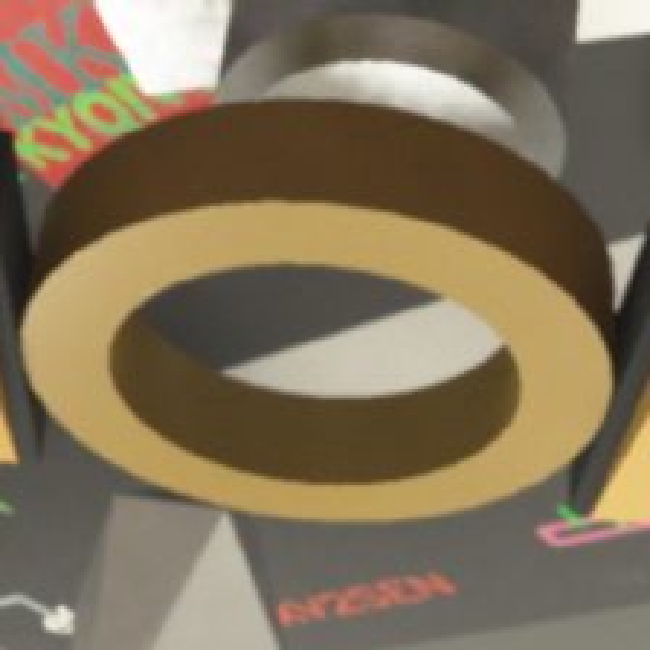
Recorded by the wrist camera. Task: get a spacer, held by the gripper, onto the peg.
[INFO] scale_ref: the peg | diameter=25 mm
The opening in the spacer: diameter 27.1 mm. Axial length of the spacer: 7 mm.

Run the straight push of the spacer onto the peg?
No. Tilt the spacer's tail end 3° left, pivoting on its leading end. Move the spacer 3 mm right and 2 mm away from the camera. Then slide it straight on.
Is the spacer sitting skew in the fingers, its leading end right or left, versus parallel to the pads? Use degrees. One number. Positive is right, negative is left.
0
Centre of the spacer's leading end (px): [323, 290]
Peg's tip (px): [382, 166]
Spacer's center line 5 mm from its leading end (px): [316, 354]
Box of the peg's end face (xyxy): [234, 61, 532, 256]
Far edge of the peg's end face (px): [367, 253]
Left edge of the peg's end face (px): [234, 145]
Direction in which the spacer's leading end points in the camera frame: [0.10, -0.94, 0.34]
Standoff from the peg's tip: 12 mm
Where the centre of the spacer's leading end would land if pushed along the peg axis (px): [345, 144]
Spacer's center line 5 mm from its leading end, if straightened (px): [313, 354]
